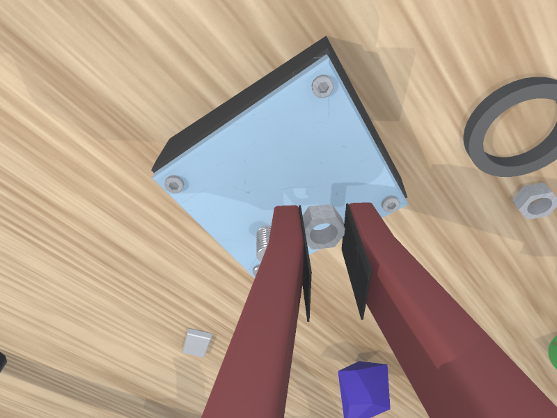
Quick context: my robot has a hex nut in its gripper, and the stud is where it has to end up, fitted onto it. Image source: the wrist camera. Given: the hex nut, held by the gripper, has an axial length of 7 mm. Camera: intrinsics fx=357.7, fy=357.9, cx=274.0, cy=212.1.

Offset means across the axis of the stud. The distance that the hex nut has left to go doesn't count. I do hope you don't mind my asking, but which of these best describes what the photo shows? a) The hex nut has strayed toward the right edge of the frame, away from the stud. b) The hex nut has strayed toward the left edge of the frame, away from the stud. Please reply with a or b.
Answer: a
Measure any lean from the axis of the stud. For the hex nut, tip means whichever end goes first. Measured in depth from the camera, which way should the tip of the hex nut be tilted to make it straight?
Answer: Away from the camera
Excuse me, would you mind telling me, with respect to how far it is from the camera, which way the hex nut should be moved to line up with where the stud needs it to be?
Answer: Farther from the camera
